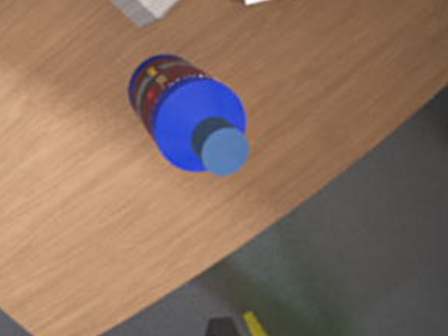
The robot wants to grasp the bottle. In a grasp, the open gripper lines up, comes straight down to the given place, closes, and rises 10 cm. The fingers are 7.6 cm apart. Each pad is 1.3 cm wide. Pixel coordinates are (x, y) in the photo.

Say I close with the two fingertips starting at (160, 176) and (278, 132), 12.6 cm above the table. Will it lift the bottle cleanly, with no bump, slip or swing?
Yes.
